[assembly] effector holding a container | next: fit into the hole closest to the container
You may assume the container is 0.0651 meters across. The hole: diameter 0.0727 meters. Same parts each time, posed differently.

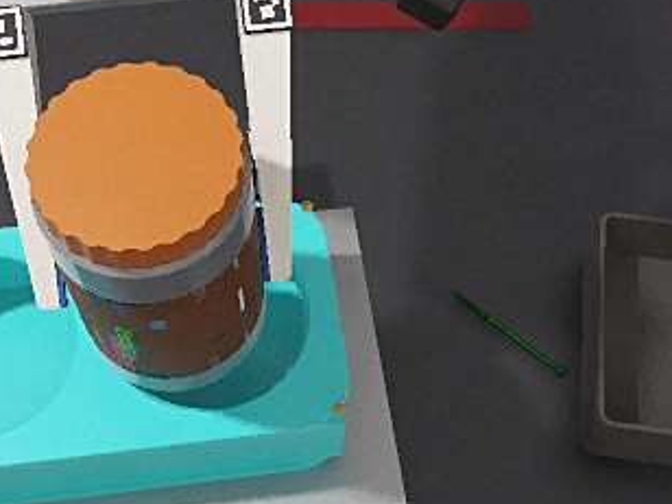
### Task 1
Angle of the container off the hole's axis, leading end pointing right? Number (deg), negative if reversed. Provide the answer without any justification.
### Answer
2

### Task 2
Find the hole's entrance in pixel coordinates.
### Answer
(207, 314)

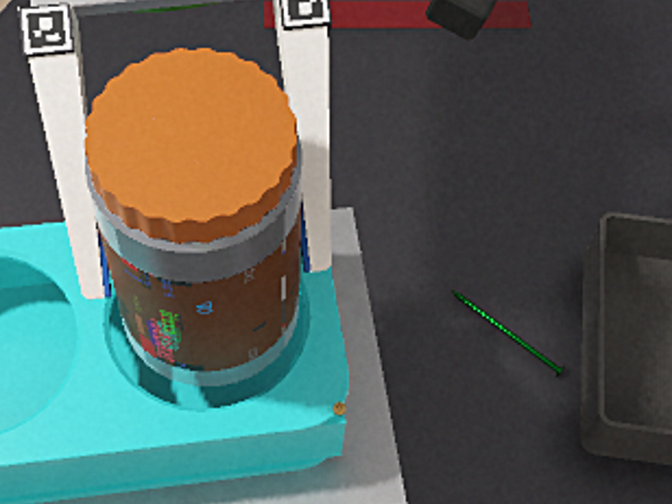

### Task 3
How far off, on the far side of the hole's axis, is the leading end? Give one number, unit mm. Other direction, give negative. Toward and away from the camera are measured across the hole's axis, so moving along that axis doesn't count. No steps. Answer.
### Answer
2.4

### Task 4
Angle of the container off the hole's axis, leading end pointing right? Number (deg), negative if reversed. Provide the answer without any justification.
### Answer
0

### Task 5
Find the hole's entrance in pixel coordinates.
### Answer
(207, 314)

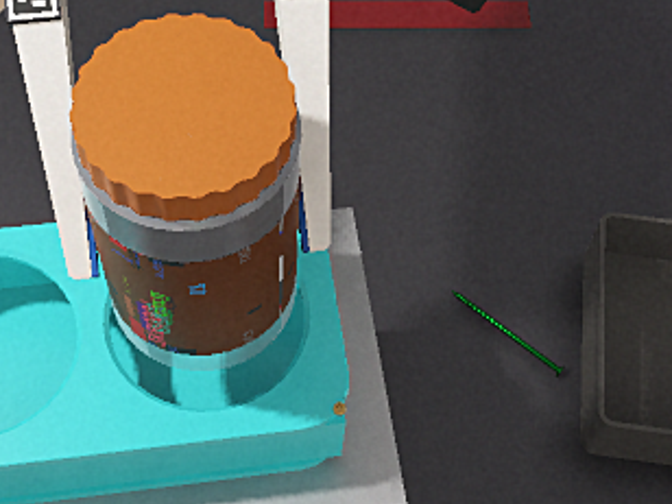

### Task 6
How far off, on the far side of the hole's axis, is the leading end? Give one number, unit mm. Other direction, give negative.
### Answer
-0.1

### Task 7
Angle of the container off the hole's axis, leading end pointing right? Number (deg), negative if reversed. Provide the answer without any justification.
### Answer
0

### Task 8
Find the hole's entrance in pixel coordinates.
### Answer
(207, 314)

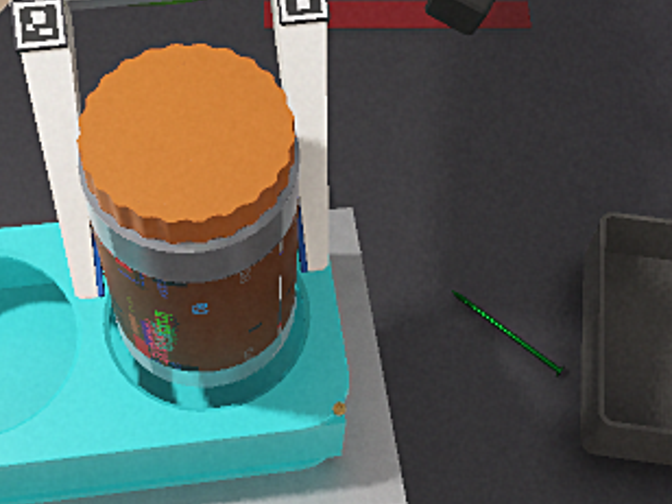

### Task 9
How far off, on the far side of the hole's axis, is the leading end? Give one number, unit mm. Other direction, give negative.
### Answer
0.0

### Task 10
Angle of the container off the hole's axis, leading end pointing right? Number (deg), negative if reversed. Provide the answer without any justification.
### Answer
0

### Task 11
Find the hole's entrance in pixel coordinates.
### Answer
(207, 314)

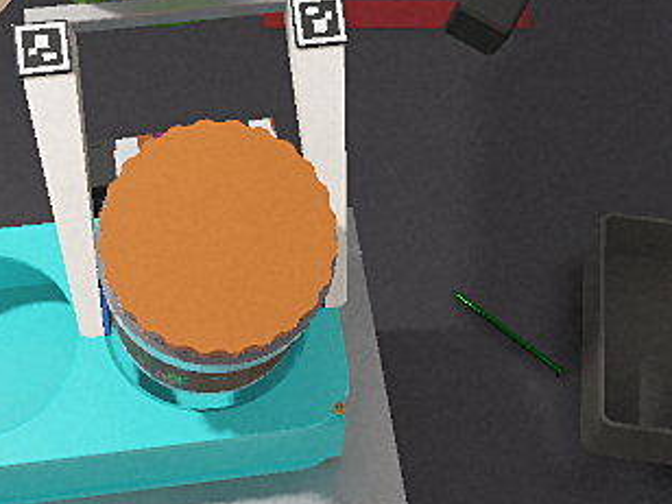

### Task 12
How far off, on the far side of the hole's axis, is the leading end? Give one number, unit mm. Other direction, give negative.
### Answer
-7.3

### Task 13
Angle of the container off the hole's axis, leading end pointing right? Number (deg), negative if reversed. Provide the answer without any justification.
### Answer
-2

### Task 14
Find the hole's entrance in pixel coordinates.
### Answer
(207, 314)

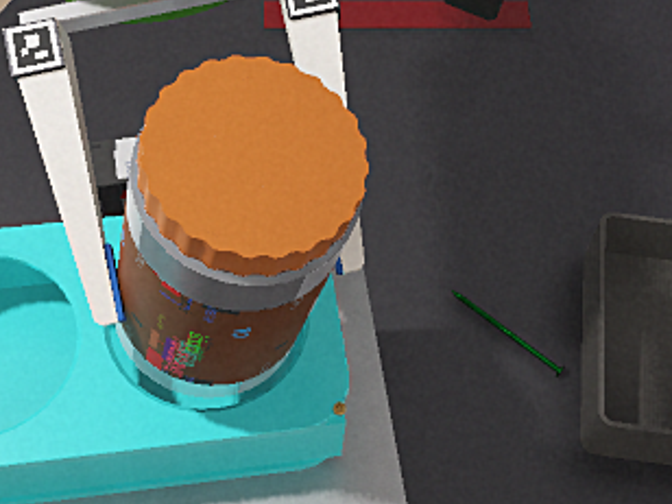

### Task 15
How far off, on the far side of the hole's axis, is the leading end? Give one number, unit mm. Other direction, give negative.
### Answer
-9.3

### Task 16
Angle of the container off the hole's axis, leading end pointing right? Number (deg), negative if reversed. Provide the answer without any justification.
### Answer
-9

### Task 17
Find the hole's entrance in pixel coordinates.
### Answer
(207, 314)

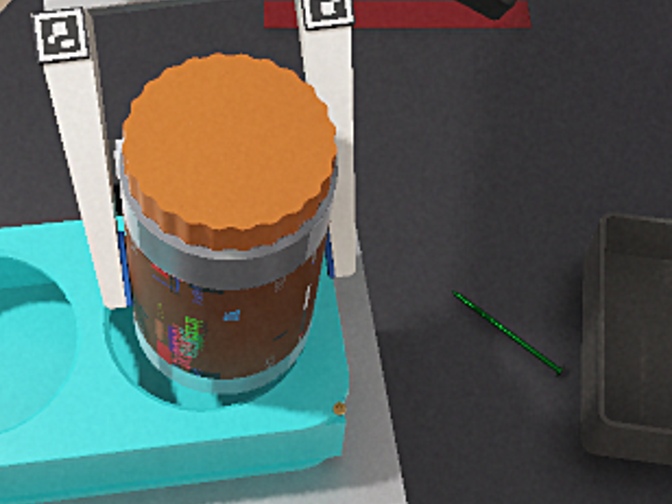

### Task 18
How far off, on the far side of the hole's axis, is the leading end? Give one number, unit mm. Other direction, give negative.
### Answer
-1.7

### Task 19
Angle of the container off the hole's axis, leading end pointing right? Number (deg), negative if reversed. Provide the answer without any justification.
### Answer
-3

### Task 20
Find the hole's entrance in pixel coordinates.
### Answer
(207, 314)
